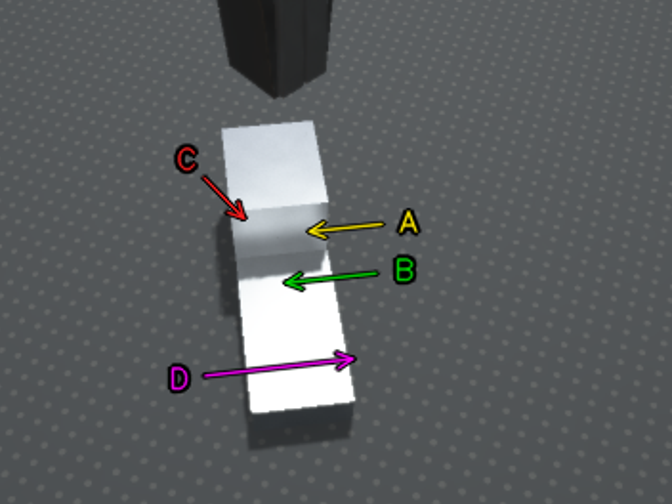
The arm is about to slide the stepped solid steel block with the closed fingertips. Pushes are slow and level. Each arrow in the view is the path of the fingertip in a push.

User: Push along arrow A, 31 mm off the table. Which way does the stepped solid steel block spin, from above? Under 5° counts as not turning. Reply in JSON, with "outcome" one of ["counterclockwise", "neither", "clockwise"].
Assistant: {"outcome": "neither"}
